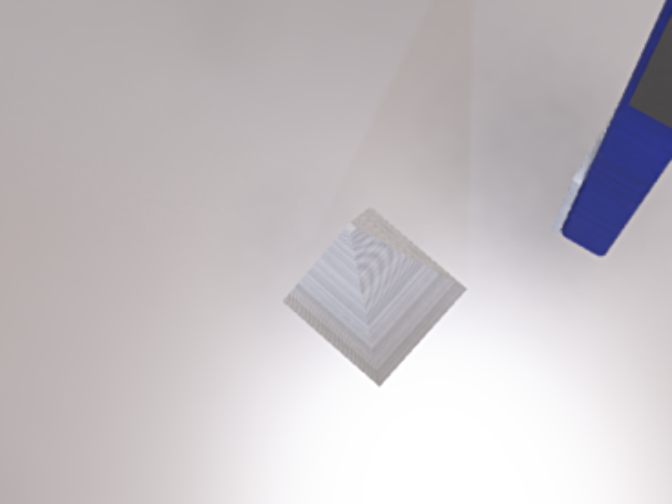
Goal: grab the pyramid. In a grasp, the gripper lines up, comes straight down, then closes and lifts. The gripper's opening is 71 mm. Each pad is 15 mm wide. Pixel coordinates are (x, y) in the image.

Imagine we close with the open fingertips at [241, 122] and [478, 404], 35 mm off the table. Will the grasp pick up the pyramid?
Yes
